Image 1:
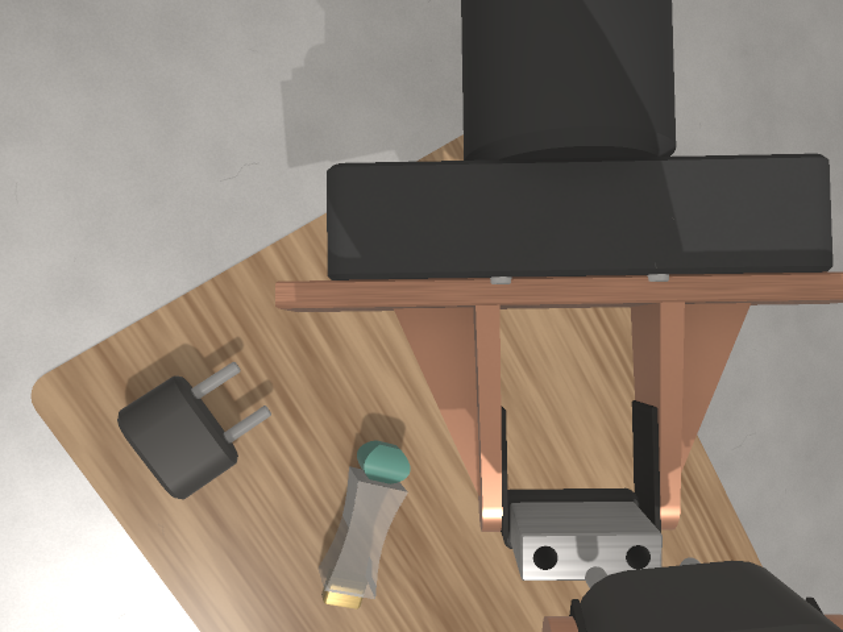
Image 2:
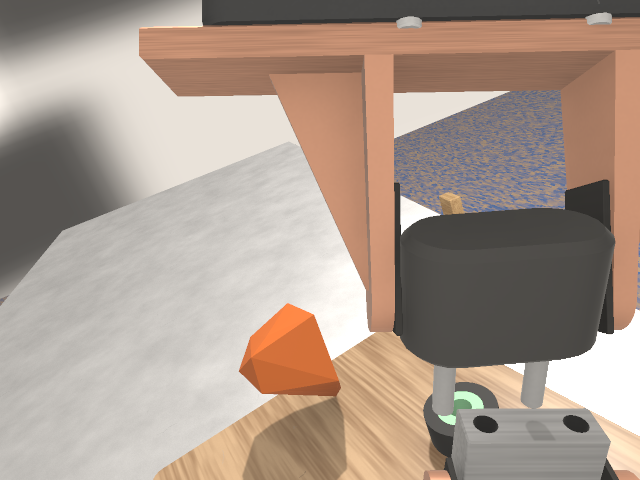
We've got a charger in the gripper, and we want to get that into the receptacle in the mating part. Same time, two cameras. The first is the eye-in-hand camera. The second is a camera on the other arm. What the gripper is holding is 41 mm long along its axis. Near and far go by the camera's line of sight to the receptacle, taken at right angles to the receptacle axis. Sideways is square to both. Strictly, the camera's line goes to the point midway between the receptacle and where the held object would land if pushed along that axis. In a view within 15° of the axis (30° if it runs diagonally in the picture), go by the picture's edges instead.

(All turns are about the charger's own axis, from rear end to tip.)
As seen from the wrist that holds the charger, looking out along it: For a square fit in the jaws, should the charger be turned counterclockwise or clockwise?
clockwise
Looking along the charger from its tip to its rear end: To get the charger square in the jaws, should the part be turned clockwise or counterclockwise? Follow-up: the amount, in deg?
counterclockwise, 4 deg
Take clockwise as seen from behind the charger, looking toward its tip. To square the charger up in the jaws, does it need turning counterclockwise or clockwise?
clockwise
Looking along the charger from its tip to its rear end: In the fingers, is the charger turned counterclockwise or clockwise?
clockwise
